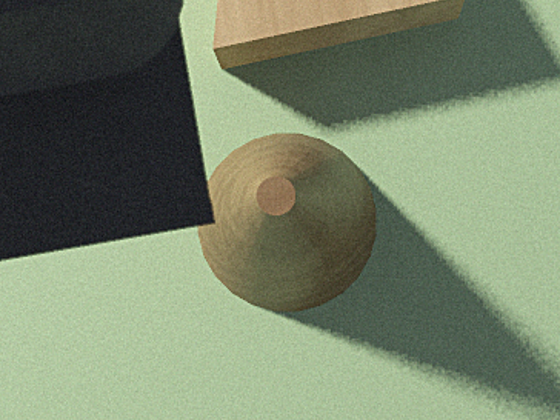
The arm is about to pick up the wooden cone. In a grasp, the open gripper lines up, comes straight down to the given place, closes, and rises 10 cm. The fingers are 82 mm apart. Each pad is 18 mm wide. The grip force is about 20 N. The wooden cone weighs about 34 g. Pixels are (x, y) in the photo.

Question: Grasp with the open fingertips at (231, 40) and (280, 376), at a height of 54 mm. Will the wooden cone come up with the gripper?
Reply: Yes
